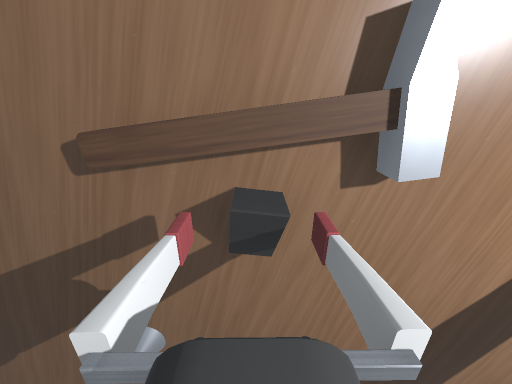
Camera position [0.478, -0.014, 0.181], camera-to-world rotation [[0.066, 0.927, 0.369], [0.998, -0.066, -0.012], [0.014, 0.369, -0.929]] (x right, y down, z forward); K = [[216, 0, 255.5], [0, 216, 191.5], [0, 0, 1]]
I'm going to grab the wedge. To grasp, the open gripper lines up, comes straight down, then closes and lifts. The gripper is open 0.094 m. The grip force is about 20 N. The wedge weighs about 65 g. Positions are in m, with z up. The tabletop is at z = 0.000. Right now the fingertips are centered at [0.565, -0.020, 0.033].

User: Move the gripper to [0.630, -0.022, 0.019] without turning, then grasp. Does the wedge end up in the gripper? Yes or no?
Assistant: No

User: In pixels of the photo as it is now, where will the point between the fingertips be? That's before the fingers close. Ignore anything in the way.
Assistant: [255, 276]

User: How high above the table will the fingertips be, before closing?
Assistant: 0.019 m
